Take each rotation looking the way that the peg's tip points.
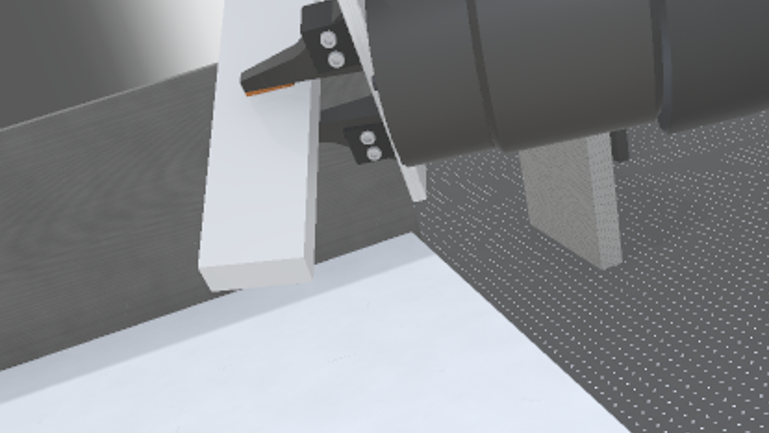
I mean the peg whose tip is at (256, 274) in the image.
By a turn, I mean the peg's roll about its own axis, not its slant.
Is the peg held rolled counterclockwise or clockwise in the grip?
counterclockwise
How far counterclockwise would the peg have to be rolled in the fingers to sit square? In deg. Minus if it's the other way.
-7
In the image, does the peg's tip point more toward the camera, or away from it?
toward
